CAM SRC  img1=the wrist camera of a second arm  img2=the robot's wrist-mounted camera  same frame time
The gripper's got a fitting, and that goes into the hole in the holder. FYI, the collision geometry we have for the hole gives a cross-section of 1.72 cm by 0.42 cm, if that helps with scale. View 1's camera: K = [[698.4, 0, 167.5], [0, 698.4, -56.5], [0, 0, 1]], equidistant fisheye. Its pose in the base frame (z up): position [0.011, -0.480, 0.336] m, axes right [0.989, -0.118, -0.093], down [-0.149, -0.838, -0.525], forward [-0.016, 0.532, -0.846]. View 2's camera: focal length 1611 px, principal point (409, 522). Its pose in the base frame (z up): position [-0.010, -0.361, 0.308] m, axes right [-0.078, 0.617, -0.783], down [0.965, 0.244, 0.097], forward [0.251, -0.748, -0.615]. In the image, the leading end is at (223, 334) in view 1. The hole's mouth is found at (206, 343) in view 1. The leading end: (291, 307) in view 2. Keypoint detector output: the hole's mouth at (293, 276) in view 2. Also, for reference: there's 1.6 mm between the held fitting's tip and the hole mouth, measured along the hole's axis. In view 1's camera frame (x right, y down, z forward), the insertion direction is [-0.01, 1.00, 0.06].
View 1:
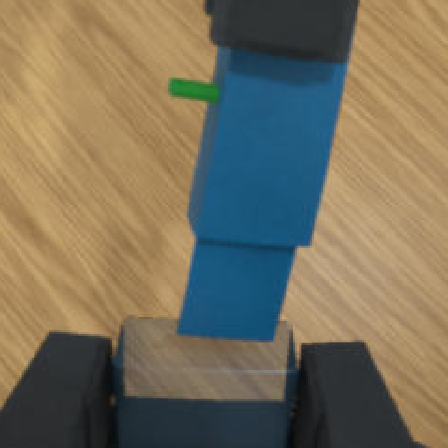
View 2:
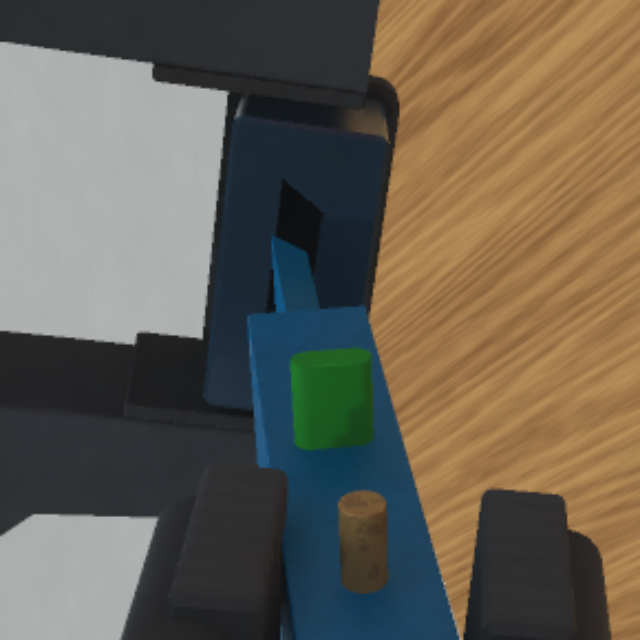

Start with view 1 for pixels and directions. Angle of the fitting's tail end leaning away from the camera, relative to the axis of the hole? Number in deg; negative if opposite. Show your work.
If it were straight, the fitting would be seen about 55° from end-on
It's seen about 63° from end-on
Its tail end leans 63 - 55 = 8° away from the camera, so its leading end points towards the camera
Answer: 8
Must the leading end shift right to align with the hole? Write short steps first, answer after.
Leading end at (223, 334), hole at (206, 343)
Gap along the axis ≈ 1.6 mm
Pushed straight in, it lands at (223, 342)
Its miss has a component of 16.5 px right
Scale that way ≈ 6.62 px/mm
Offset = 16.5 / 6.62 = 2.5 mm
Answer: no
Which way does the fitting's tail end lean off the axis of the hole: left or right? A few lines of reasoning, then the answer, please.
Leading end at (223, 334)
30 mm back along its center line: (263, 150)
If it were straight, that would be at (232, 155)
The difference has a component of 32.4 px right
At about 7.18 px/mm, that's 32.4 / 7.18 = 4.5 mm
Its tail end leans asin(4.5 / 30) = 9° that way, so its leading end points left
Answer: right
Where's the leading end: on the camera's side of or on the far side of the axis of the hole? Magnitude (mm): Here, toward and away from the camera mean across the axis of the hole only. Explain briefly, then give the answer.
View 1: leading end at (223, 334), hole at (206, 343)
View 2: leading end at (291, 307), hole at (293, 276)
Let g be the gap along the axis, d the offset away from view 1's camera, and s the offset to the right in view 1
s ≈ 2.5 mm
In view 1 it looks 1.4 mm out along the axis: 0.81 g + 0.59 d - 0.01 s = 1.4
In view 2 it looks 0.1 mm across the axis (right is positive): 1.0 d - 0.04 s = 0.1
Solving: g = 1.6 mm, d = 0.2 mm
Answer: 0.2 mm to the far side
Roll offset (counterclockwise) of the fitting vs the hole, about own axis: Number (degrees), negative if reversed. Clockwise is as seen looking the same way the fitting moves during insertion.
10
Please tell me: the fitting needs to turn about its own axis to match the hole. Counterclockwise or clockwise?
clockwise
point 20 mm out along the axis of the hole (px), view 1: (211, 230)
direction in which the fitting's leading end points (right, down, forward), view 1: [-0.18, 0.98, -0.07]
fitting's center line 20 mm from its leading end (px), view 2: (314, 419)
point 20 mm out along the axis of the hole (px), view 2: (286, 344)
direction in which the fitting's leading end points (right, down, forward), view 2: [-0.15, -0.55, 0.82]
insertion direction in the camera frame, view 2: [-0.04, -0.41, 0.91]
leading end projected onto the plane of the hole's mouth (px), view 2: (292, 303)
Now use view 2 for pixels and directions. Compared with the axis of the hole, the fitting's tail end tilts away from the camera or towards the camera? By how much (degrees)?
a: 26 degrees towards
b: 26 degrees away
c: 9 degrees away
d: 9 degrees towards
c
